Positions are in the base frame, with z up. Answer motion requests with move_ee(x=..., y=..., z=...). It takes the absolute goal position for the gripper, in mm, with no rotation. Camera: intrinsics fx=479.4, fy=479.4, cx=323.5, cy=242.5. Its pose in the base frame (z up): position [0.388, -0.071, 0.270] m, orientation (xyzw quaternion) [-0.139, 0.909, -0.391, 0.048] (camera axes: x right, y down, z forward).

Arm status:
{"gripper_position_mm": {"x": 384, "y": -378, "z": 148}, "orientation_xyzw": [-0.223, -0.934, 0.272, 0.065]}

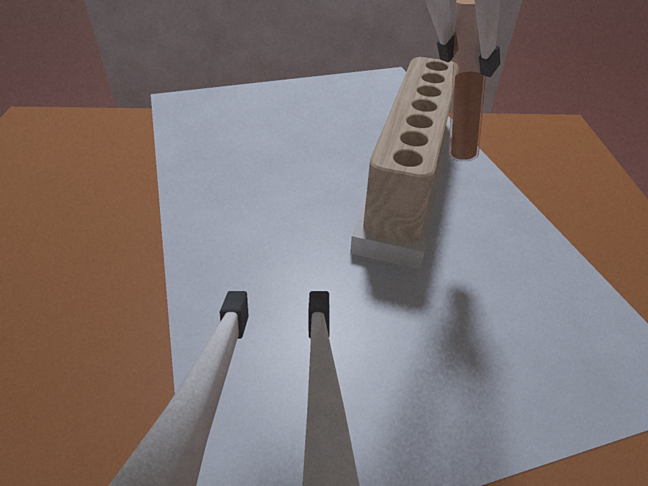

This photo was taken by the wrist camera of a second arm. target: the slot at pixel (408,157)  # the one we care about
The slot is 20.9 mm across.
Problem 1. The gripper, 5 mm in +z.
move_ee(x=384, y=-378, z=153)

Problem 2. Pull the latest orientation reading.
[-0.223, -0.934, 0.272, 0.065]
